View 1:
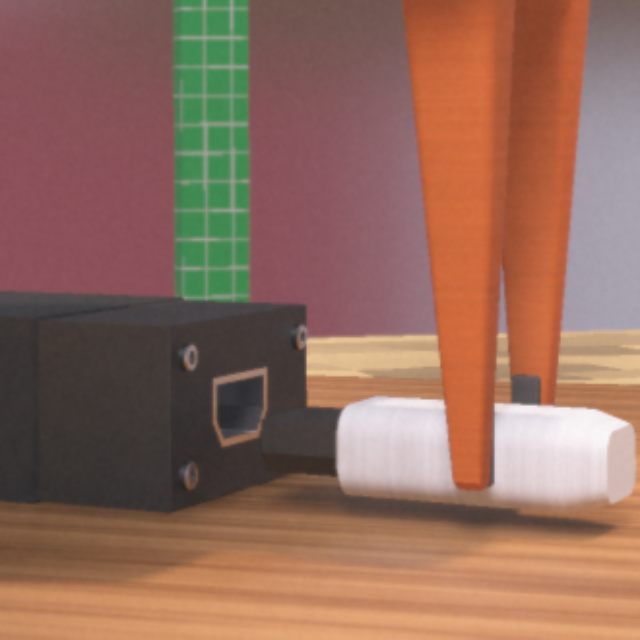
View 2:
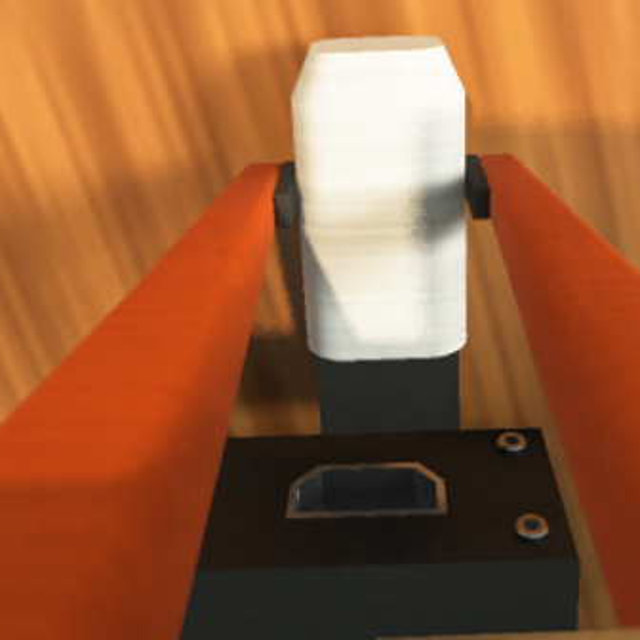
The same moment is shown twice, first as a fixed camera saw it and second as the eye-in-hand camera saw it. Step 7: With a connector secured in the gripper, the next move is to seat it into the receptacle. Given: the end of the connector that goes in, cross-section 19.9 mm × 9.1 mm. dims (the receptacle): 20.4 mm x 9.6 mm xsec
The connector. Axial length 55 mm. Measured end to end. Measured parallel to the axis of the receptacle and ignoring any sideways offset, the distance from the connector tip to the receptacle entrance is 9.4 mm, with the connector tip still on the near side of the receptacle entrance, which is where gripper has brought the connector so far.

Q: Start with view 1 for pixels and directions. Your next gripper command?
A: Shift the connector 0.0049 m toward the top of the picture and 0.0031 m to the far side. Then guide it straight in.
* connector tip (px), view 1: (283, 439)
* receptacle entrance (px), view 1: (240, 407)
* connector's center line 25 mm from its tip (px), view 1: (428, 449)
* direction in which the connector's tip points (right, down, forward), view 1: [-0.83, 0.00, 0.56]
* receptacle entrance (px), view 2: (367, 488)
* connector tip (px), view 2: (389, 415)
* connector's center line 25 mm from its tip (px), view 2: (384, 261)
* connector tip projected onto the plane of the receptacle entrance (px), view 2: (391, 469)
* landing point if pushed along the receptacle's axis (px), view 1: (231, 435)
